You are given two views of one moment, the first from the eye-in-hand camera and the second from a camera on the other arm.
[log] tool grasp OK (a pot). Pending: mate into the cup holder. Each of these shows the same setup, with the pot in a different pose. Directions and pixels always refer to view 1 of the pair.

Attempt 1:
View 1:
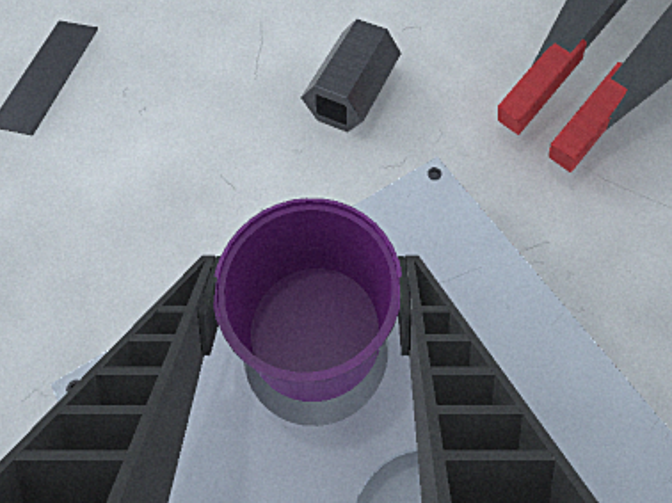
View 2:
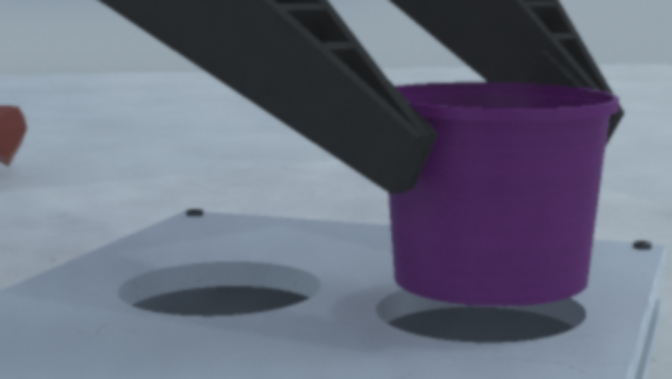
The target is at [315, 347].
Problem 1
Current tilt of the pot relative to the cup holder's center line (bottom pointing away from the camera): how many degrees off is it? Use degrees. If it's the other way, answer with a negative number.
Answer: 0.0
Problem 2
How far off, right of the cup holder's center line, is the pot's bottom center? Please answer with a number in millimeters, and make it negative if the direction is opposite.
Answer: 0.5

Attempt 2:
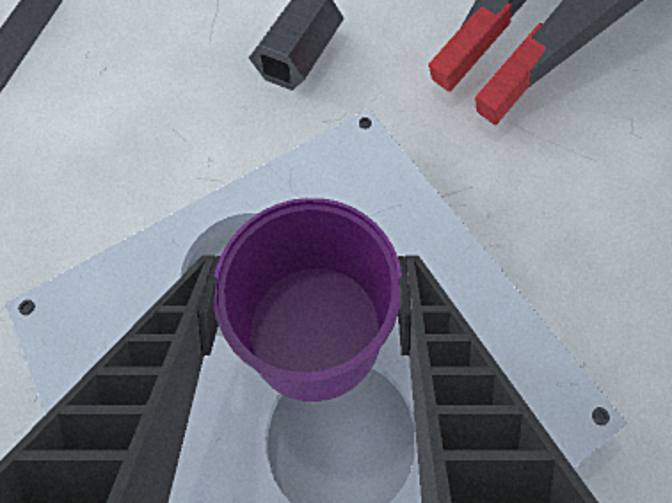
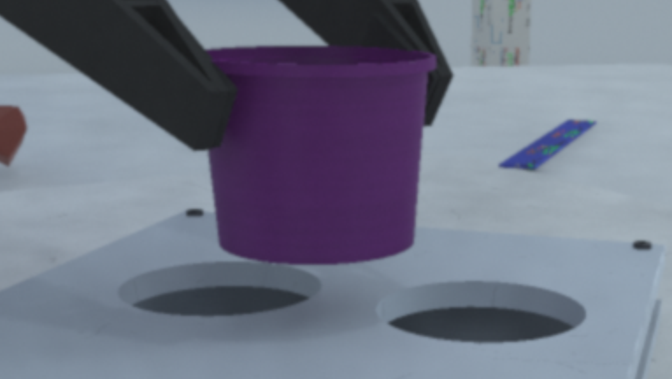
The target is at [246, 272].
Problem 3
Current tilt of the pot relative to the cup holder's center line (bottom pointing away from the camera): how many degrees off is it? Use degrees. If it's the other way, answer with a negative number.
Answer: 0.0
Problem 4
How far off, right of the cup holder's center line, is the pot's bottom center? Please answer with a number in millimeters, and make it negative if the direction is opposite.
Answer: 15.5

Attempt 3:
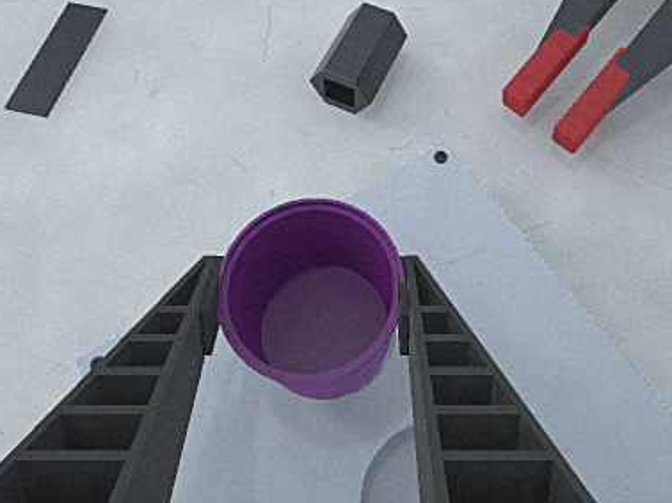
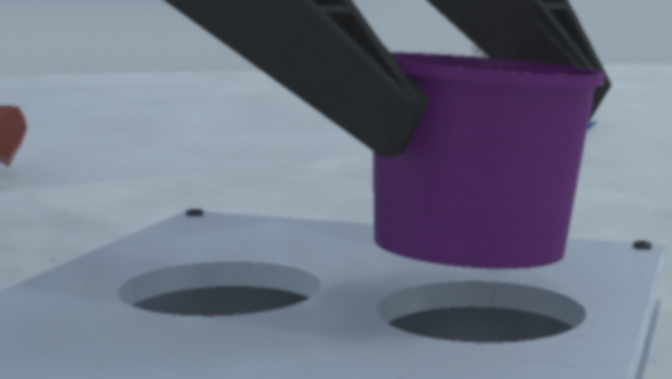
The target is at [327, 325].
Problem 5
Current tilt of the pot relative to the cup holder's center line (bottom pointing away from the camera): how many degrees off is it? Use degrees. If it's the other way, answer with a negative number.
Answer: -1.8
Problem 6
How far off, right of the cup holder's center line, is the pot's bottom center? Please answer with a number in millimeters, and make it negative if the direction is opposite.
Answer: -0.9

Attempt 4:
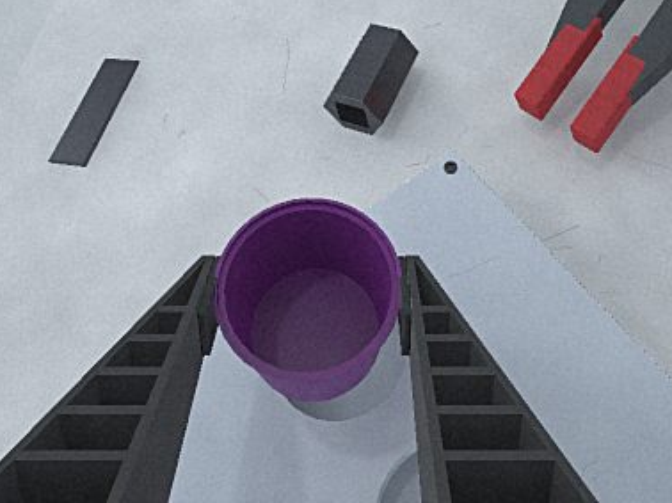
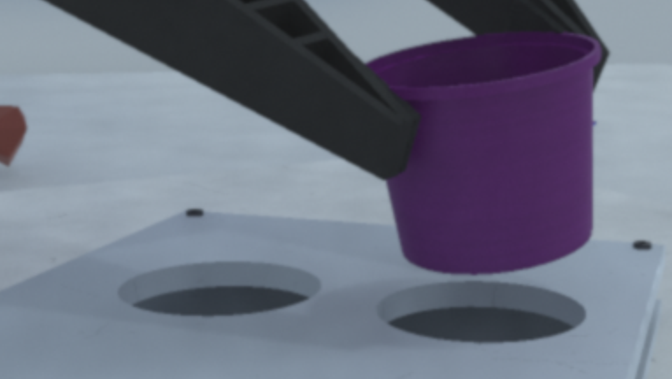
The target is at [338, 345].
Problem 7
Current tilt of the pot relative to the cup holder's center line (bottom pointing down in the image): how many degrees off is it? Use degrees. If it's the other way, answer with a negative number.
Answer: -0.6
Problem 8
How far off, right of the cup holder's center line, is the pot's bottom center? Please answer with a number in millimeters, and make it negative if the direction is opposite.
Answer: -3.9

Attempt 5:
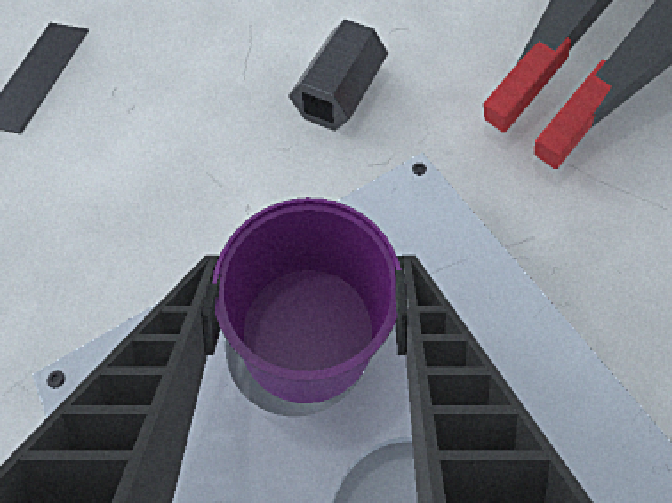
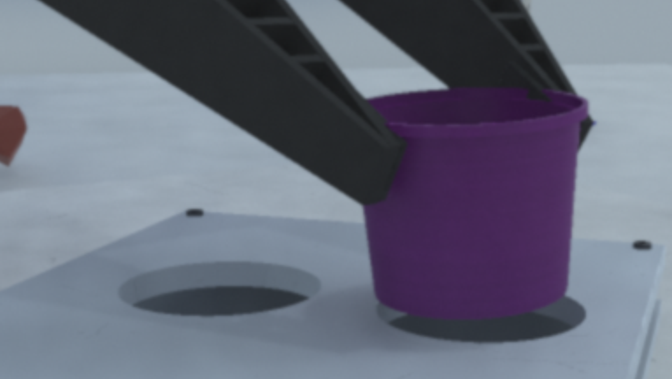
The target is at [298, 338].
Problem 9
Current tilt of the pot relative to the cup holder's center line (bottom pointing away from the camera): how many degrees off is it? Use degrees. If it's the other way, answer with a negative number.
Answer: 1.4
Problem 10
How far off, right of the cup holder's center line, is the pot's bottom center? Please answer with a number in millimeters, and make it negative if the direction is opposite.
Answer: 3.0

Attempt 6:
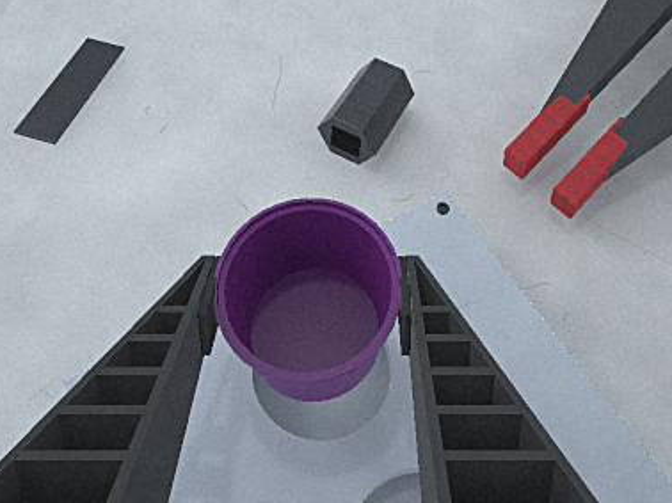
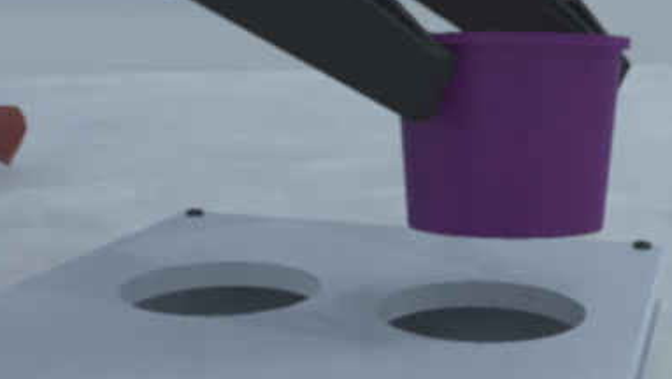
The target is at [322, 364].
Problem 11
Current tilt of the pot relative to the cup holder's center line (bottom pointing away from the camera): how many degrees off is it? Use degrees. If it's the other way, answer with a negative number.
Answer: 4.3
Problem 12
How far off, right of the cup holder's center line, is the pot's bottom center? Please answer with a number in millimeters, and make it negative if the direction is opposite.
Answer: -2.7
